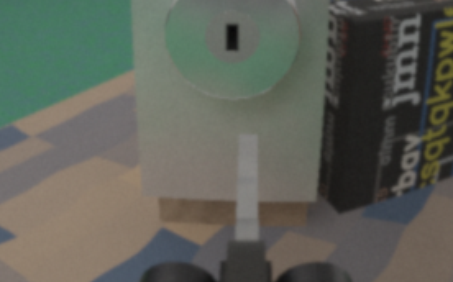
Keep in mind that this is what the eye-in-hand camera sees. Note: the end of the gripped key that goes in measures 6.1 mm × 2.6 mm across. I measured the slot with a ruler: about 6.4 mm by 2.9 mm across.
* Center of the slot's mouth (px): (232, 37)
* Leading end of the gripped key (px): (248, 139)
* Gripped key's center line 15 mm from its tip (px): (247, 211)
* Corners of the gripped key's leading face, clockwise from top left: (239, 134), (257, 134), (257, 143), (239, 143)
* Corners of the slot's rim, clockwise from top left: (225, 23), (239, 23), (238, 51), (225, 50)
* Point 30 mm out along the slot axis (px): (224, 92)
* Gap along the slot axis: 45 mm
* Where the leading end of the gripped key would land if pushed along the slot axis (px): (252, 41)
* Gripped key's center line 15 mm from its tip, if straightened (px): (245, 196)
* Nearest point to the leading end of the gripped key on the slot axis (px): (218, 133)

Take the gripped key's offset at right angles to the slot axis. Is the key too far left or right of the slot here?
right

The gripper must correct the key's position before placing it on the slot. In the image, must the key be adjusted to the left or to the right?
To the left

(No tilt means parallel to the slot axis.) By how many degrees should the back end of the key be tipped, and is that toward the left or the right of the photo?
2°, toward the left.

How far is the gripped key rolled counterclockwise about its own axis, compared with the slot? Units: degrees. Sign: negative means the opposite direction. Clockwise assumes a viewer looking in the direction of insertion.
1

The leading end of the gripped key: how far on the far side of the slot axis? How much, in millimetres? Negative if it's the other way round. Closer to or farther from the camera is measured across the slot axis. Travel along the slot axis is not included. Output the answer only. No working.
0

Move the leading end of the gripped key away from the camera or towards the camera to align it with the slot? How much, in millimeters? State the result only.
0 mm

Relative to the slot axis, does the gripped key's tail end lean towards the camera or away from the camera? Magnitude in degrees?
9° away
